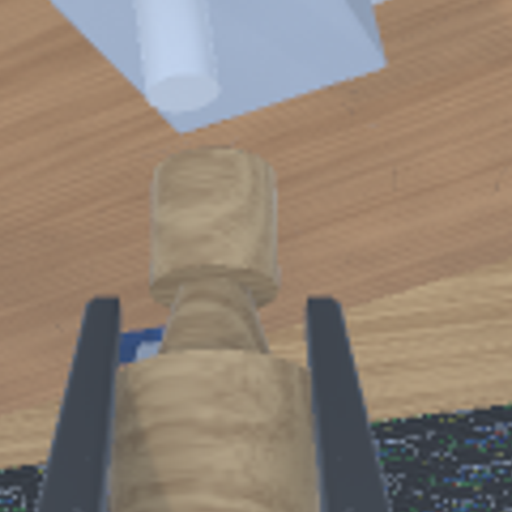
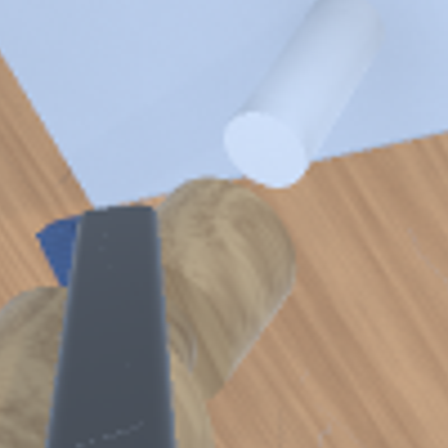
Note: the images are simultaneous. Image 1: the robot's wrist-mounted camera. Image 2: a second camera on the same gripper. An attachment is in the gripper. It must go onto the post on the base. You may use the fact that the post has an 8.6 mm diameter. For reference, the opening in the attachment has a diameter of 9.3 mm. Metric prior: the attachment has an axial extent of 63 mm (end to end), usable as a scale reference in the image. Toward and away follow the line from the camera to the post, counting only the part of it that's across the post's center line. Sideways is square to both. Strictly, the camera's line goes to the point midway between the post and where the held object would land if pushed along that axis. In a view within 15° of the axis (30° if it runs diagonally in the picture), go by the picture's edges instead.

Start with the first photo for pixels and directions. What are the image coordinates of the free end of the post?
[183, 93]
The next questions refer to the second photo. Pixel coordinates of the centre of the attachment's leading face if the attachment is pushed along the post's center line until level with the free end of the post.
[276, 169]
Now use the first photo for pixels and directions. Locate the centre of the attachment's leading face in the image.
[214, 175]
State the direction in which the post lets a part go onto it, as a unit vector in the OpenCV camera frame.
[-0.14, -0.82, 0.56]
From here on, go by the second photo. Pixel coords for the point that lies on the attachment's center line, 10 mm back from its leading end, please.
[177, 306]
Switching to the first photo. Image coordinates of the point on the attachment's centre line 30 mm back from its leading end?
[214, 444]
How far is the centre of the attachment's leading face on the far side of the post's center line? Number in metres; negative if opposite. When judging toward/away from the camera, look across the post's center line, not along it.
-0.0008
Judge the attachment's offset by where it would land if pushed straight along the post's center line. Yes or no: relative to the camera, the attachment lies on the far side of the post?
No
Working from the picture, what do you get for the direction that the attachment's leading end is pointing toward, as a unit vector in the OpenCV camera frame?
[0.00, -0.83, 0.56]
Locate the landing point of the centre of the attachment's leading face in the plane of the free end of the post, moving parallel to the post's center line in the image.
[200, 87]
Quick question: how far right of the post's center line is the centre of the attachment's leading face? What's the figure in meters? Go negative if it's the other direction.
0.0021
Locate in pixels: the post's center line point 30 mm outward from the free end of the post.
[218, 337]
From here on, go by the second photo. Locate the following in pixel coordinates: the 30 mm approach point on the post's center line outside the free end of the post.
[121, 369]
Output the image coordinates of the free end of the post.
[264, 150]
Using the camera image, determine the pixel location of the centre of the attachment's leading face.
[228, 245]
